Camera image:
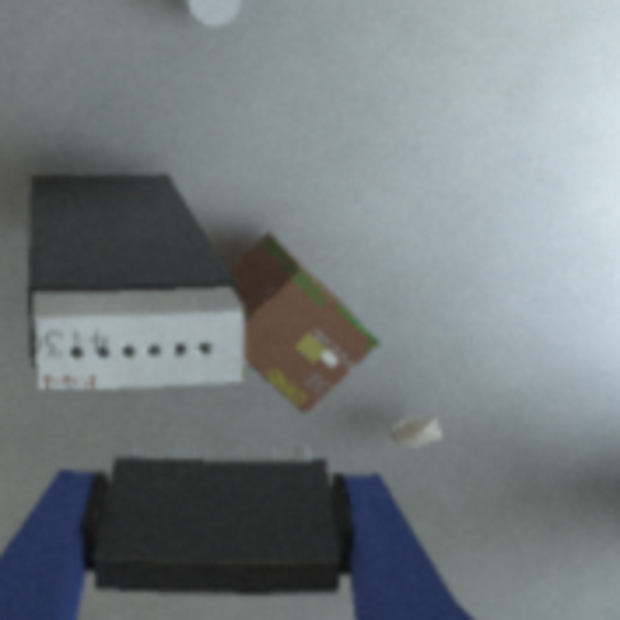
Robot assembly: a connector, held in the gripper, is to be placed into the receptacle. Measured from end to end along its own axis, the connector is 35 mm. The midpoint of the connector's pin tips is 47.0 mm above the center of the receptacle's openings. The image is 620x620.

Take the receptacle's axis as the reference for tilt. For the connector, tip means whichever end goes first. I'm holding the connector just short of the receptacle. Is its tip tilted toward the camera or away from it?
Toward the camera.
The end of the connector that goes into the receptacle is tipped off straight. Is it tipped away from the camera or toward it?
toward
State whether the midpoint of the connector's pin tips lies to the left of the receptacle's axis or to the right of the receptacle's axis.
Right
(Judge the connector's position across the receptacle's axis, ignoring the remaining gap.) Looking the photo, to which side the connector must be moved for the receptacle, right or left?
Left
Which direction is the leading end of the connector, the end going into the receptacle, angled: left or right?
right
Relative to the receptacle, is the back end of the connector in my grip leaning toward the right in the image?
No
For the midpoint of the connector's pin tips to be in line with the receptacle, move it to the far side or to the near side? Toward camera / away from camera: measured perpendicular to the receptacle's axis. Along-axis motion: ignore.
Near side
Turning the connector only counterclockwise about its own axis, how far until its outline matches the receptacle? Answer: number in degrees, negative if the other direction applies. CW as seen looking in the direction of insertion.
0
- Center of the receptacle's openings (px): (140,351)
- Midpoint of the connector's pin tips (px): (221,449)
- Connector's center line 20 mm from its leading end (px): (218,519)
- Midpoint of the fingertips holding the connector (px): (219,496)
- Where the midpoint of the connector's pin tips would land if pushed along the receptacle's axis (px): (181,350)
